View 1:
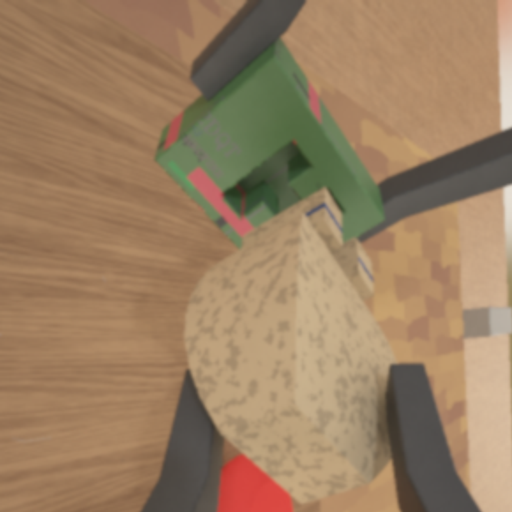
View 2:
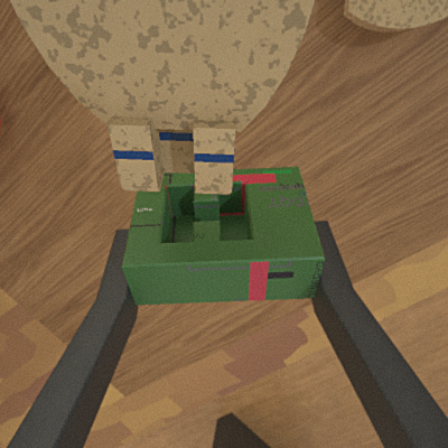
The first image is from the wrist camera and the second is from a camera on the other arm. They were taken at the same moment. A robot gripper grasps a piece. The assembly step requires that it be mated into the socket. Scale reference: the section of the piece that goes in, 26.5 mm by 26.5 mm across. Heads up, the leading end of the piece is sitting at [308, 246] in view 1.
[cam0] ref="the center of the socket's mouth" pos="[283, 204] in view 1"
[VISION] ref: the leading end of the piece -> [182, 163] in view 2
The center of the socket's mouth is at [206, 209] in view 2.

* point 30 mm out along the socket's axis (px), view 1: [283, 263]
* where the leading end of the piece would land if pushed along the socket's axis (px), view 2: [190, 221]
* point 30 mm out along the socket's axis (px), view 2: [198, 119]
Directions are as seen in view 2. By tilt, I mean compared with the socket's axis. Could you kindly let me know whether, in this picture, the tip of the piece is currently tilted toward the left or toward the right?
The tip is tilted toward the left.
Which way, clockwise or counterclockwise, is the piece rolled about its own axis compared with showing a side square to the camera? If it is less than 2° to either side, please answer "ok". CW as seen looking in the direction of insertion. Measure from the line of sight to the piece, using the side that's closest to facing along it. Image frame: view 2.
clockwise
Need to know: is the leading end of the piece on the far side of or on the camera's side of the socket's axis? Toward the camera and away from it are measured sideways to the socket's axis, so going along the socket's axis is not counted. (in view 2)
camera's side
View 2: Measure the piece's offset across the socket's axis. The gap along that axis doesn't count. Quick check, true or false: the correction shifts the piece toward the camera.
False
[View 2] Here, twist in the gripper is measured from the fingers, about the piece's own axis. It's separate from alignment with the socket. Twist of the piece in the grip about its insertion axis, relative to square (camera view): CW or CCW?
CCW
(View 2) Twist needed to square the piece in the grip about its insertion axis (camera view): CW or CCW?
CW
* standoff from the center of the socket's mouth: 21 mm
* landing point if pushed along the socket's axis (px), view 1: [306, 206]
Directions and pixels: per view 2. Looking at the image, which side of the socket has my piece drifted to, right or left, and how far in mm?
Left, 5 mm
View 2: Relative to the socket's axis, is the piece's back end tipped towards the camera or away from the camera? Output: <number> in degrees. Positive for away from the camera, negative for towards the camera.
1
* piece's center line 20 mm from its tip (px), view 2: [177, 85]
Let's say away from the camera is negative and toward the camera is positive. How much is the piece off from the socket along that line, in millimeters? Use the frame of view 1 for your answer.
-1 mm
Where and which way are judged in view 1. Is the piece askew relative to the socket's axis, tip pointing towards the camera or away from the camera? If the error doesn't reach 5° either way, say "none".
none
